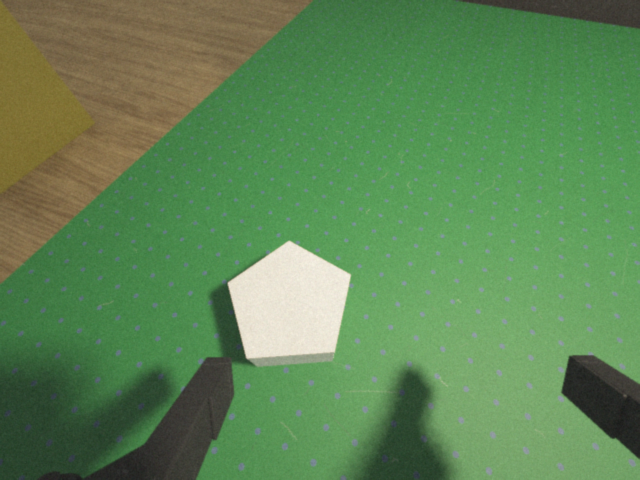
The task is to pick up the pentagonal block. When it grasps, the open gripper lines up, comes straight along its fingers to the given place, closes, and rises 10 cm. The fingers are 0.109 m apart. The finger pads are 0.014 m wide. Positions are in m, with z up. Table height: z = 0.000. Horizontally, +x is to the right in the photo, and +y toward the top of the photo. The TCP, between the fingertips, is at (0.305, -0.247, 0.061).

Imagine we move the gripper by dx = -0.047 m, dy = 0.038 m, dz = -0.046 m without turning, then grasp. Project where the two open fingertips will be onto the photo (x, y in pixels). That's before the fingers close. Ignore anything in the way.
(179, 308) and (382, 306)

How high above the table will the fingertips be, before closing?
0.015 m

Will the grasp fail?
No

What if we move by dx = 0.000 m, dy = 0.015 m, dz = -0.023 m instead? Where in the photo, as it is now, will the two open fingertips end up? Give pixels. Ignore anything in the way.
(253, 344) and (509, 343)
